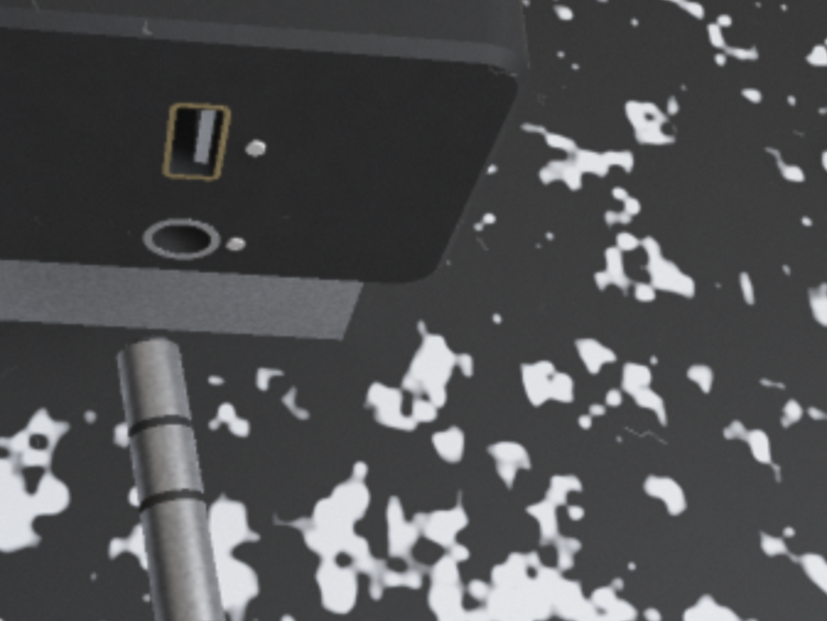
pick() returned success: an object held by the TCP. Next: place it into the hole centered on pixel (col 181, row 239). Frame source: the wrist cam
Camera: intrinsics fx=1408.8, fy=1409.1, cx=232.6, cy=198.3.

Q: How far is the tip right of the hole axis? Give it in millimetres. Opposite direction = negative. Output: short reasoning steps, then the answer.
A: Tip at (146, 345), hole at (181, 239)
Gap along the axis ≈ 19.5 mm
Pushed straight in, it lands at (154, 184)
Its miss has a component of 29.5 px left
Scale that way ≈ 8.88 px/mm
Offset = 29.5 / 8.88 = 3.3 mm
Final answer: -3.3
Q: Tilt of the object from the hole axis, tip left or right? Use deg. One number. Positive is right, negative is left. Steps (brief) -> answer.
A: Tip at (146, 345)
20 mm back along its center line: (177, 536)
If it were straight, that would be at (137, 536)
The difference has a component of 39.7 px right
At about 10.58 px/mm, that's 39.7 / 10.58 = 3.8 mm
Its back end leans asin(3.8 / 20) = 11° that way, so its tip points left
Final answer: -11
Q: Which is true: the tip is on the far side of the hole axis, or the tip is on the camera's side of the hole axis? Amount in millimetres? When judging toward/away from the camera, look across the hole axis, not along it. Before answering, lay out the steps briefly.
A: Tip at (146, 345), hole at (181, 239)
Gap along the axis ≈ 19.5 mm
Pushed straight in, it lands at (154, 184)
Its miss has a component of 53.4 px towards the camera
Scale that way ≈ 4.67 px/mm
Offset = 53.4 / 4.67 = 11.4 mm
Final answer: camera's side, 11.4 mm
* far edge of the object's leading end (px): (146, 354)
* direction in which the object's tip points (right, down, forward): [-0.17, -0.86, 0.49]
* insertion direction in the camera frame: [0.01, -0.84, 0.54]
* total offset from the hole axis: 11.9 mm
